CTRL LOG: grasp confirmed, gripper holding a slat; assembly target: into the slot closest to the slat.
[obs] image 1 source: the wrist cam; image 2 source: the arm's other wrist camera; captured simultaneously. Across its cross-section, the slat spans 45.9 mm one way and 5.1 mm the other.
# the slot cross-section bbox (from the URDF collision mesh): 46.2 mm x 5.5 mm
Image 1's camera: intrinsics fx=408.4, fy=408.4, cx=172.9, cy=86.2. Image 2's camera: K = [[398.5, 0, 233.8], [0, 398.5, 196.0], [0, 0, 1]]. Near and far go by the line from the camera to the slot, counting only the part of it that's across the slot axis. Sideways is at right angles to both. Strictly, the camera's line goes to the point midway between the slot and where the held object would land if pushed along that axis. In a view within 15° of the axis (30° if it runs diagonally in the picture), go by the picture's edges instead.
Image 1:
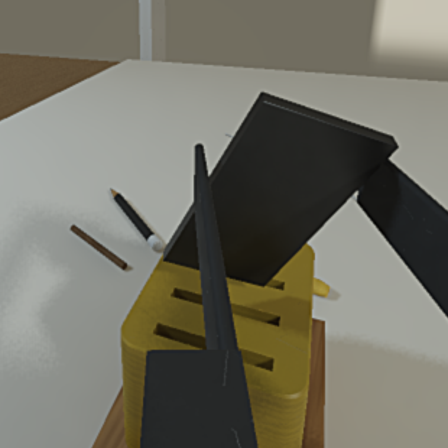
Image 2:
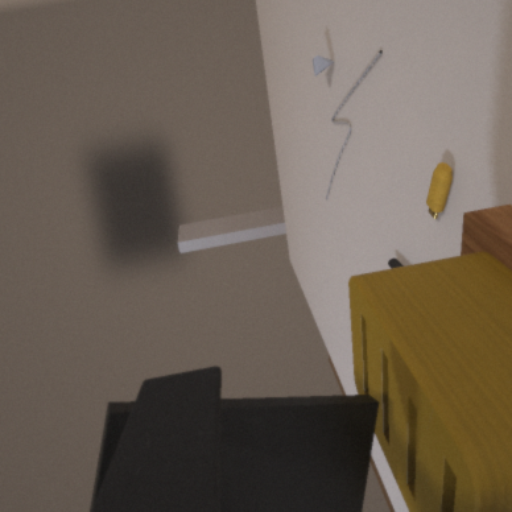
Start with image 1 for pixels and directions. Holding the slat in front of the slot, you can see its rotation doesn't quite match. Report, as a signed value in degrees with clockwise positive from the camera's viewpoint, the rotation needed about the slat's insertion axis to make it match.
+19.9 degrees
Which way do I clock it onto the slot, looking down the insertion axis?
Clockwise
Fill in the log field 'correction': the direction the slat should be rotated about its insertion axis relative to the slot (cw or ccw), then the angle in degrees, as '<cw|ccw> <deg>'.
cw 19.9
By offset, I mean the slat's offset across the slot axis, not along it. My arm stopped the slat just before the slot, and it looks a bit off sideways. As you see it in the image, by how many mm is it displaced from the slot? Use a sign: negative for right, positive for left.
+5 mm
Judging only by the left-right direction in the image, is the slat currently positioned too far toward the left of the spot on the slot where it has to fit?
Yes
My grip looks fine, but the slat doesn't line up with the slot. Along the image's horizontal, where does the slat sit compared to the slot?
To the left of it.
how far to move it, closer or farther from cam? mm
closer, 3 mm
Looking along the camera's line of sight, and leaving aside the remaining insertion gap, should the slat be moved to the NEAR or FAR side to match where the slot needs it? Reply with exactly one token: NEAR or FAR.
NEAR
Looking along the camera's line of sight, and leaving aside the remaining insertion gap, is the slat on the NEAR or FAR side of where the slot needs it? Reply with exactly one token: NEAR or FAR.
FAR
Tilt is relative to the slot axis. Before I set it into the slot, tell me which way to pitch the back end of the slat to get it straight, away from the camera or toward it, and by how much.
Away from the camera by 17.9°
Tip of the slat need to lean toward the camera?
Yes
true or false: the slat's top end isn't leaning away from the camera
true
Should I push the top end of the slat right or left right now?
Left
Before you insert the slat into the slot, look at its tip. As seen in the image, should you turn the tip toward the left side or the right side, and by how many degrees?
The right side, 22.4 degrees
